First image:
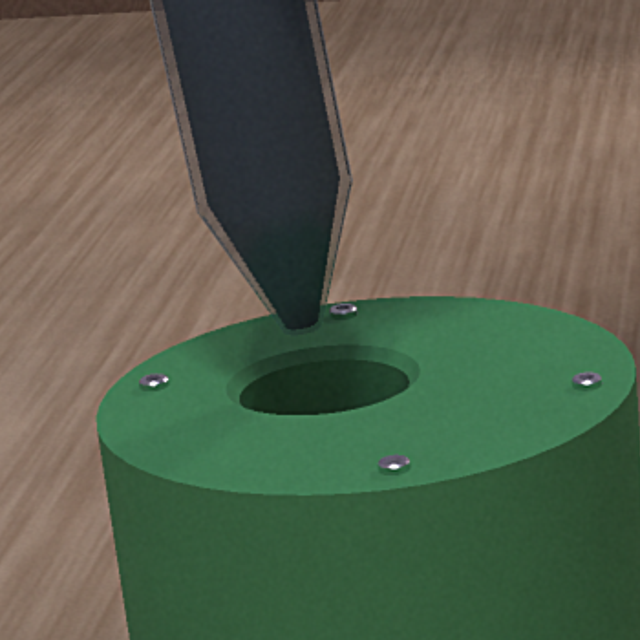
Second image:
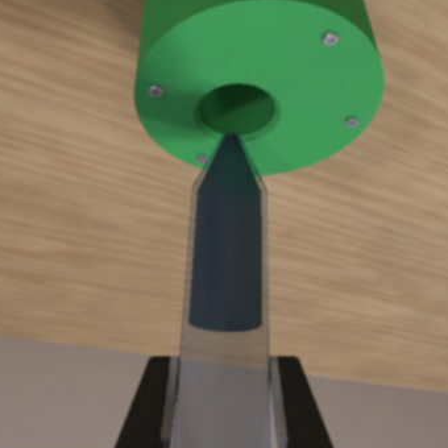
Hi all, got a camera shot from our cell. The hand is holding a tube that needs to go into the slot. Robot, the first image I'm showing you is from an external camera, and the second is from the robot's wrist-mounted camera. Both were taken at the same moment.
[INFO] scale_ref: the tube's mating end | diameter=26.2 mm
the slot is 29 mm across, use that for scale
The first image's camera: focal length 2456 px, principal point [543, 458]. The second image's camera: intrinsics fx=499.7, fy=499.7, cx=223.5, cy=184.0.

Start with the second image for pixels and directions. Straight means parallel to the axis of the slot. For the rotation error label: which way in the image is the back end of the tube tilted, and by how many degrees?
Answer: Left, 3.0°
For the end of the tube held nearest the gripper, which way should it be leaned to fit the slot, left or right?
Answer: right
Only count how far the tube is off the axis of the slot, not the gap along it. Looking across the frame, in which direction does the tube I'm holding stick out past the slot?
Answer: To the left.
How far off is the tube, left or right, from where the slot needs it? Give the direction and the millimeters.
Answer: 2.5 mm left
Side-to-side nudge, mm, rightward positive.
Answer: 2.5 mm
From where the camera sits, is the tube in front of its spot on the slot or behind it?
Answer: behind
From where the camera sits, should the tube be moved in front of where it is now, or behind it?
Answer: in front
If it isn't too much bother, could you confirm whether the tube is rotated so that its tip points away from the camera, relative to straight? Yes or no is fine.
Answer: No
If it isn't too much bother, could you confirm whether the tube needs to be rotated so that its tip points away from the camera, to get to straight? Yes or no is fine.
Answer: Yes
